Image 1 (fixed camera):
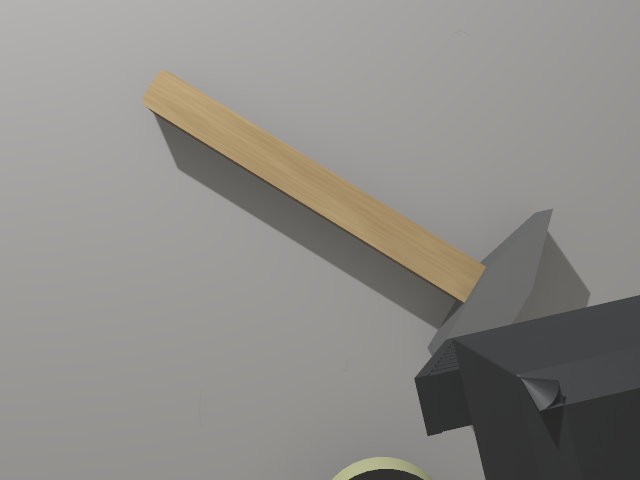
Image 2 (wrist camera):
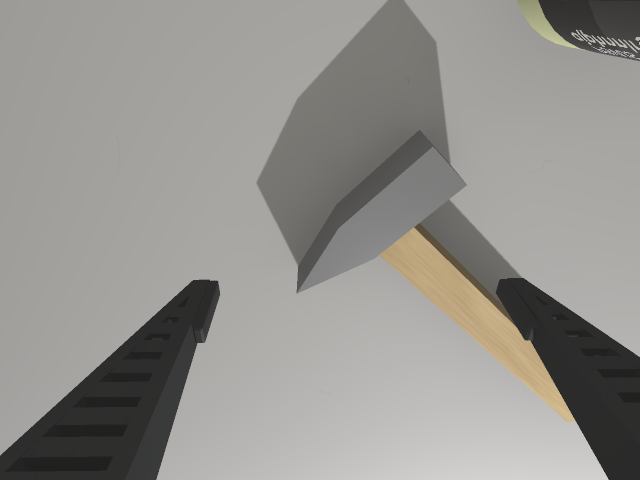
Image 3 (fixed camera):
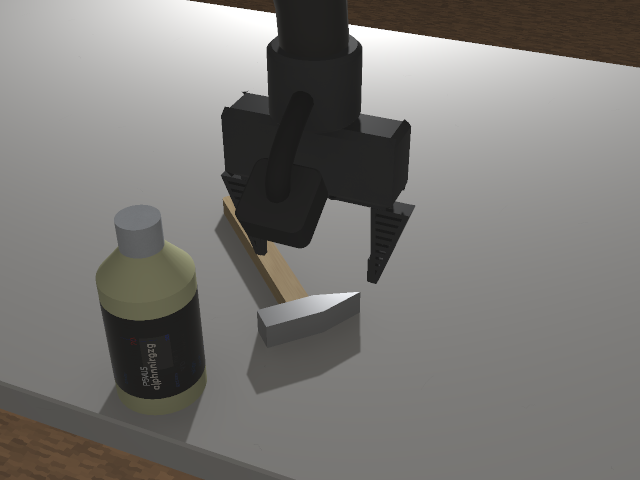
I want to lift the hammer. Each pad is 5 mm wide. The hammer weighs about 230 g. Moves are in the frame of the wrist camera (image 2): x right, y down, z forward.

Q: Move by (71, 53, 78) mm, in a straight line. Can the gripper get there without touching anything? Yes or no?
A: Yes
